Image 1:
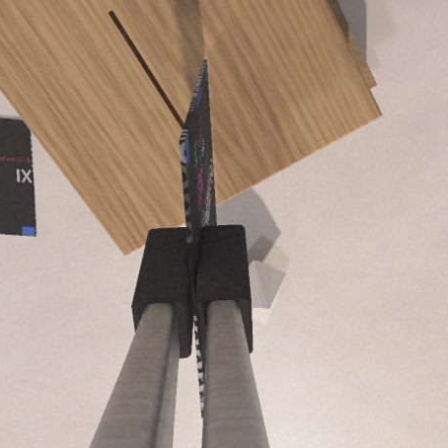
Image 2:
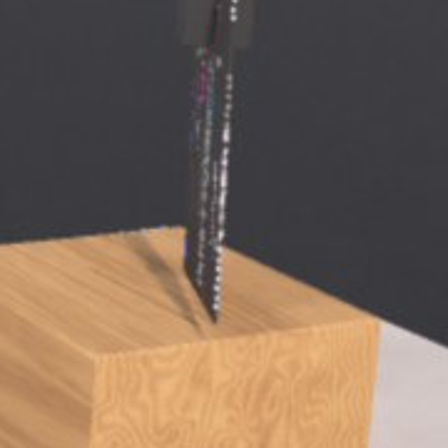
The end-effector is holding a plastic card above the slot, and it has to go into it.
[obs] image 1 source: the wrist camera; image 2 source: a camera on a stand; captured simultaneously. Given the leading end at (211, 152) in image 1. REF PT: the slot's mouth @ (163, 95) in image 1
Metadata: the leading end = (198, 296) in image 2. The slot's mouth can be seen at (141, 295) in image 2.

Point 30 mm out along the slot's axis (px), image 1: (154, 124)
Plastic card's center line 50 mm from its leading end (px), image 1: (203, 215)
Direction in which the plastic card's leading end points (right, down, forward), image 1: [0.01, -0.41, 0.91]
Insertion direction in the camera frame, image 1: [-0.01, -0.44, 0.90]
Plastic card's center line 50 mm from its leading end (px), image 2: (209, 114)
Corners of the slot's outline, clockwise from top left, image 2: (87, 268), (92, 267), (200, 324), (195, 325)
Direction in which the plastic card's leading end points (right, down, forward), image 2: [-0.04, 0.99, 0.13]
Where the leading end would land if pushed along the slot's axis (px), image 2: (197, 316)
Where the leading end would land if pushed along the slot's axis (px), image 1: (211, 146)
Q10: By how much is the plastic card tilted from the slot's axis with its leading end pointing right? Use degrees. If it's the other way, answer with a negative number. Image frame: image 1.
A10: 1.8
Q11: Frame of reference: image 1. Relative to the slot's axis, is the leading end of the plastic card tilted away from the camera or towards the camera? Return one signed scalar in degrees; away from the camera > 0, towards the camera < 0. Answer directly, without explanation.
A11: 2.2
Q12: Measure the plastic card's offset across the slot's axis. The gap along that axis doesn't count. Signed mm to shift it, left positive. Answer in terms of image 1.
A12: 16 mm
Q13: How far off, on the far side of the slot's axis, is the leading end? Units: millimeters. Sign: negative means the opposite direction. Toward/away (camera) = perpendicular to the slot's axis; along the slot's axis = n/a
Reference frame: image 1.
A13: 13
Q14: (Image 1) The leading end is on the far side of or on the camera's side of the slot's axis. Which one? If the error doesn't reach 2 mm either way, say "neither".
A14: Far side
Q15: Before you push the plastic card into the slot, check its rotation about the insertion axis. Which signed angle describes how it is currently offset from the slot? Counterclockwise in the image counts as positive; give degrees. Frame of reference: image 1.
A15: -27.6°
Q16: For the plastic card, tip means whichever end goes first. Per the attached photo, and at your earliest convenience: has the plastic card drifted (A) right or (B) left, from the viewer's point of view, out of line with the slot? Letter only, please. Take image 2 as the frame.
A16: A
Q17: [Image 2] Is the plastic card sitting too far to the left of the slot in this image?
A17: No
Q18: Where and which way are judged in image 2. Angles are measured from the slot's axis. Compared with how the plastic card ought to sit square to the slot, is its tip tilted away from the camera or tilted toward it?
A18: Toward it
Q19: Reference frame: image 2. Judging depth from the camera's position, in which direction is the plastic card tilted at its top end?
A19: Away from the camera's position
